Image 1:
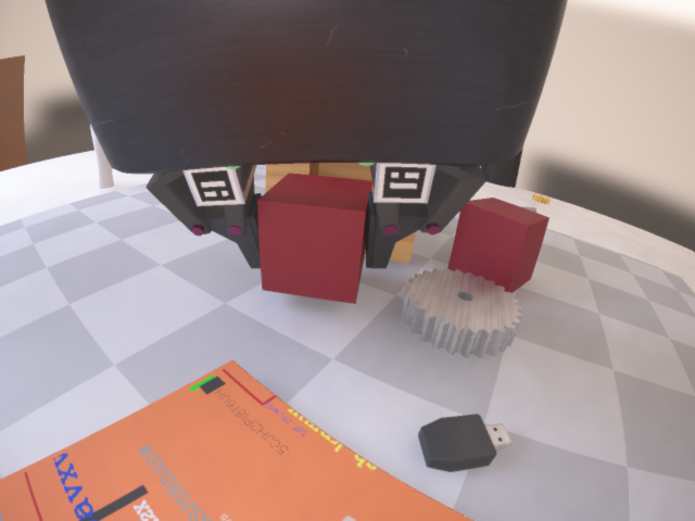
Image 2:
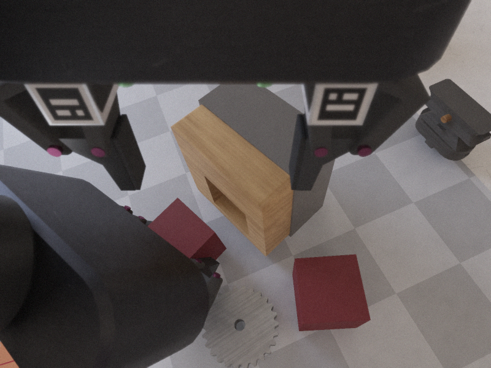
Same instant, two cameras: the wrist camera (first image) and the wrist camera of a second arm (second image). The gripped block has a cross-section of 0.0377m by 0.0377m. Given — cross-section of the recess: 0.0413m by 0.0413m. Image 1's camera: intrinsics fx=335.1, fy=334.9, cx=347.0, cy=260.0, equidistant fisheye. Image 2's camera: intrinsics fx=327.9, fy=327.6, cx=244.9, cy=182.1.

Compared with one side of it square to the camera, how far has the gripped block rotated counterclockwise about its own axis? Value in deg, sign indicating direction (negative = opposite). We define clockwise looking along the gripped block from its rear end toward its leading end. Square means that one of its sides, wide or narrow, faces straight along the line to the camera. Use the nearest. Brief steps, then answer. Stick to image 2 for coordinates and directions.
Across its leading end, its midline runs from (186, 208) to (221, 240)
Square to the camera, that would run from (184, 205) to (222, 242)
So it's rolled about 25° counterclockwise
Answer: 25
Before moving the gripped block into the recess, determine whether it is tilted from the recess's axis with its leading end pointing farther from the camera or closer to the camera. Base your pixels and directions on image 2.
closer
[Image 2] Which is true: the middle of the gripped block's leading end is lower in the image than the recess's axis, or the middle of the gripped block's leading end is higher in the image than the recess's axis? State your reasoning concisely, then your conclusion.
Leading end at (203, 223), recess at (227, 207)
Gap along the axis ≈ 20.0 mm
Pushed straight in, it lands at (224, 205)
Its miss has a component of 4.0 px up in the image
Scale that way ≈ 1.39 px/mm
Offset = 4.0 / 1.39 = 2.9 mm
Answer: higher
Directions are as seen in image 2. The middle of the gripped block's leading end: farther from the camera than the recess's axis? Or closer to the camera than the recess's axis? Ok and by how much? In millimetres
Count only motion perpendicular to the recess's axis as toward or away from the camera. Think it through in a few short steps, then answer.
Image 2: leading end at (203, 223), recess at (227, 207)
Image 1: leading end at (327, 215), recess at (346, 199)
Let g be the gap along the axis, d the offset away from image 2's camera, and s the offset downward in image 2
s ≈ -2.9 mm
In image 2 it looks 20.7 mm out along the axis: 0.98 g + 0.2 d = 20.7
In image 1 it looks 11.4 mm out along the axis: 0.29 g + 0.95 d - 0.1 s = 11.4
Solving: g = 20.0 mm, d = 5.6 mm
Answer: farther, 5.6 mm
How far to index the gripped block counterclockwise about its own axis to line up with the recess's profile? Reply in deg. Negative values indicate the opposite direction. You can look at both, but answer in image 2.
0
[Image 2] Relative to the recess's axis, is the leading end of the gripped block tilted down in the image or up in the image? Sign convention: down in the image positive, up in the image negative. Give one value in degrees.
-5
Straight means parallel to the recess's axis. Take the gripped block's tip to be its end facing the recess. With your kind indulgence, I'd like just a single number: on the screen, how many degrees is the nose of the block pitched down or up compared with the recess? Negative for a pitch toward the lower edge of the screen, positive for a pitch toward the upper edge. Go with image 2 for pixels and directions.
+5°
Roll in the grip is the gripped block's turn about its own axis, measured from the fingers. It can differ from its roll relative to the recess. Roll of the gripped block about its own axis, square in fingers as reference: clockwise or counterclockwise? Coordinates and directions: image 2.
clockwise
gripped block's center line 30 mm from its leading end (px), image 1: (313, 244)
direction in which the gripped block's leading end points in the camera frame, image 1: [0.13, -0.48, 0.87]
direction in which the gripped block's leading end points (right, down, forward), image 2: [0.68, -0.69, 0.24]
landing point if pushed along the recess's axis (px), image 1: (336, 205)
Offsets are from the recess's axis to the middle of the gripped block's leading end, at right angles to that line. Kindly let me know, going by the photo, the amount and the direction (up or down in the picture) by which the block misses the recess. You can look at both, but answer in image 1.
Down, 3.4 mm
